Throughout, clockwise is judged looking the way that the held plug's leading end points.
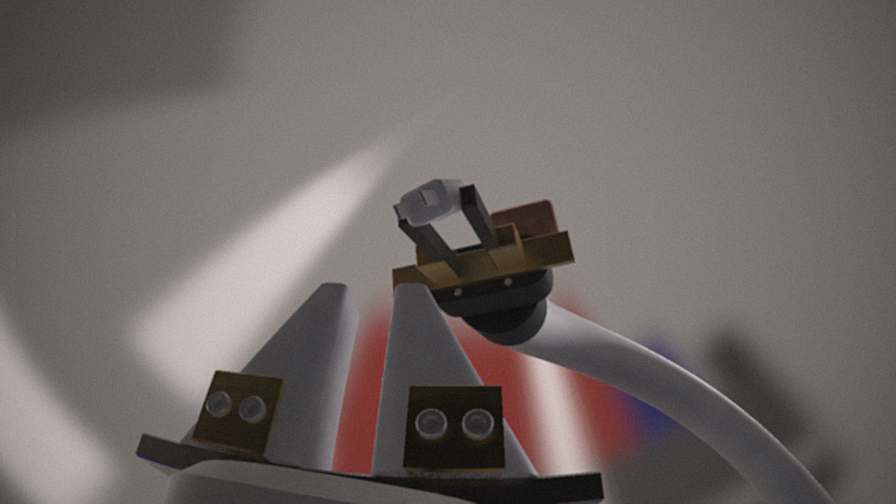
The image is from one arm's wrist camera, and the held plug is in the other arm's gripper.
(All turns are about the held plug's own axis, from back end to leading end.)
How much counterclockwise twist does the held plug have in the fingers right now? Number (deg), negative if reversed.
-11
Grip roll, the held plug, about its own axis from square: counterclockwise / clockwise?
clockwise
